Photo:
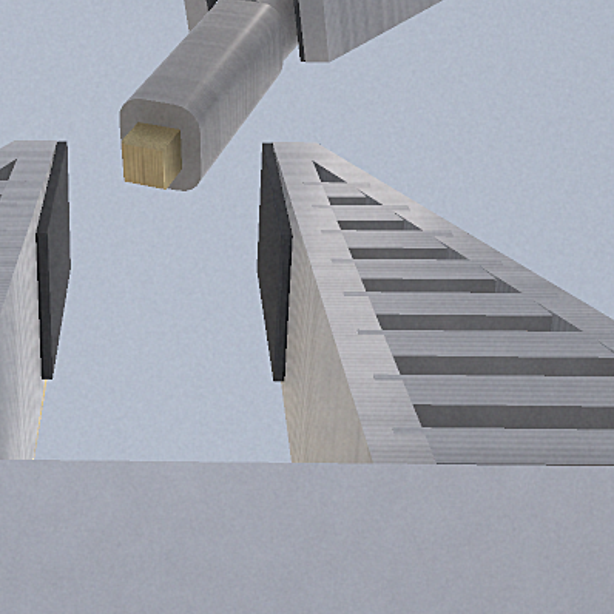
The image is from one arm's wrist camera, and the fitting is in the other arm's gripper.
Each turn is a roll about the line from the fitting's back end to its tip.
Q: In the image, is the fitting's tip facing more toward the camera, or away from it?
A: Toward
